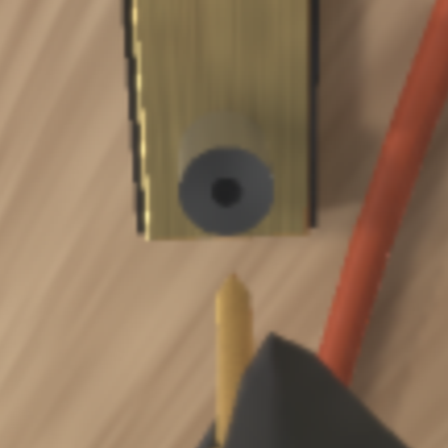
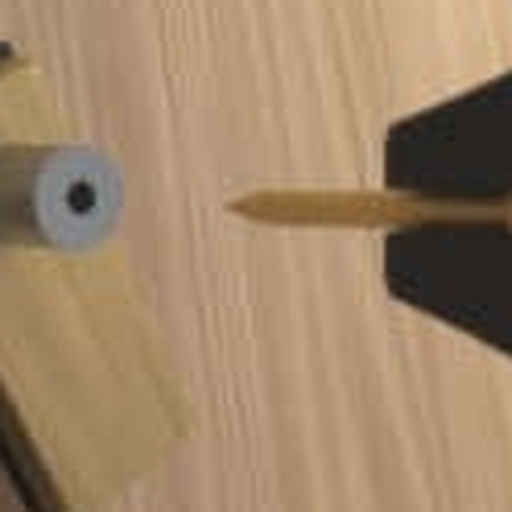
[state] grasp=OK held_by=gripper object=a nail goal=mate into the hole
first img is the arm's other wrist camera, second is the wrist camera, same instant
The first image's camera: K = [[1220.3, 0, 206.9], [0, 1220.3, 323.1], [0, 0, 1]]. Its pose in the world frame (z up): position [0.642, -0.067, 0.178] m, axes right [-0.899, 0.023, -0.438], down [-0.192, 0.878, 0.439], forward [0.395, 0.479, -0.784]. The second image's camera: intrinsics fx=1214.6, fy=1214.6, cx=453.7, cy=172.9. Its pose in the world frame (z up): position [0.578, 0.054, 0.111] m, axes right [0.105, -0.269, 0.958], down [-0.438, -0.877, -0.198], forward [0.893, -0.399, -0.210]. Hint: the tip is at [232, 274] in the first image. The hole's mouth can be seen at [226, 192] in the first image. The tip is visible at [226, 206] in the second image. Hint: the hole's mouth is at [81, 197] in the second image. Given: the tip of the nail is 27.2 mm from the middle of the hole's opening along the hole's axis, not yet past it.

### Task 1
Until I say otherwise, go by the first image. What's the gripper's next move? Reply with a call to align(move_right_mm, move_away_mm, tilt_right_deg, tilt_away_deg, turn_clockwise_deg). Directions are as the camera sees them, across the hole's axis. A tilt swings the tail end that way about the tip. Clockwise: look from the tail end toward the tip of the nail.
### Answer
align(-0.1, 0.0, 1, -2, 0)

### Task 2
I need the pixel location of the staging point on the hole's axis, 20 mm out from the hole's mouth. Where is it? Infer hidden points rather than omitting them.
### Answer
[230, 250]

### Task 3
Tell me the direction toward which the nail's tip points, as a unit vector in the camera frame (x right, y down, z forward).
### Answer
[0.00, -0.50, 0.87]

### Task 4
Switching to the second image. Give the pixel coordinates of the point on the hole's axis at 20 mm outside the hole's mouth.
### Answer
[185, 204]

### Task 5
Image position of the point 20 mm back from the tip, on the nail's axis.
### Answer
[356, 208]

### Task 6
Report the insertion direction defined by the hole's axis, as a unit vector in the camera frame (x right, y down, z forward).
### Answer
[-0.81, -0.02, 0.59]

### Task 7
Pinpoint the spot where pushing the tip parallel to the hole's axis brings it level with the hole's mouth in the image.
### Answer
[80, 197]

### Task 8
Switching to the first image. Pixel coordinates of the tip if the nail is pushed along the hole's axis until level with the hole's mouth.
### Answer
[227, 192]
